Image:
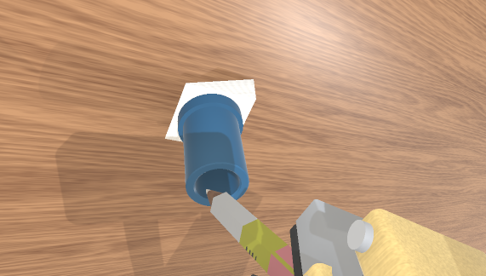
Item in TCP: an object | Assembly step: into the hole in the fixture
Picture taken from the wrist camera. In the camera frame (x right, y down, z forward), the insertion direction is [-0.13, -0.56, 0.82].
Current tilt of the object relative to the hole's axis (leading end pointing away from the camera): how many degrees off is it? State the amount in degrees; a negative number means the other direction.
30
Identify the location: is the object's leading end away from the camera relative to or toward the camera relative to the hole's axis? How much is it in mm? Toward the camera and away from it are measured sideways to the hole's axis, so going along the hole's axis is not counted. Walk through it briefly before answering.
Leading end at (207, 190), hole at (217, 185)
Gap along the axis ≈ 2.0 mm
Pushed straight in, it lands at (206, 186)
Its miss has a component of 1.0 px toward the camera
Scale that way ≈ 1.89 px/mm
Offset = 1.0 / 1.89 = 0.5 mm
So: toward, 0.5 mm
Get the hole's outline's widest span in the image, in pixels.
45 px
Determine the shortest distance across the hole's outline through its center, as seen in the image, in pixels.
31 px
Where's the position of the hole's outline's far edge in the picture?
(219, 200)
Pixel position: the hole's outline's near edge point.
(216, 170)
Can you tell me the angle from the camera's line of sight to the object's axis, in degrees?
23 degrees
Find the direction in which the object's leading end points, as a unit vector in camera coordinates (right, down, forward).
[-0.36, -0.04, 0.93]
